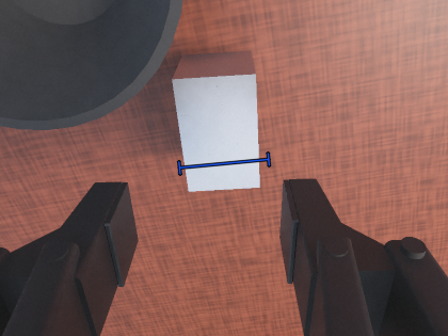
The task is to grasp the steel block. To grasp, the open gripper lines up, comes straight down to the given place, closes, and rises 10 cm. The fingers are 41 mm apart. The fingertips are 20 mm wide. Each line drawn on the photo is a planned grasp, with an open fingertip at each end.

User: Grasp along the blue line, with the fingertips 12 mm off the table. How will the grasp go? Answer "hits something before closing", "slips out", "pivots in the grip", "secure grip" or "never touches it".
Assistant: secure grip
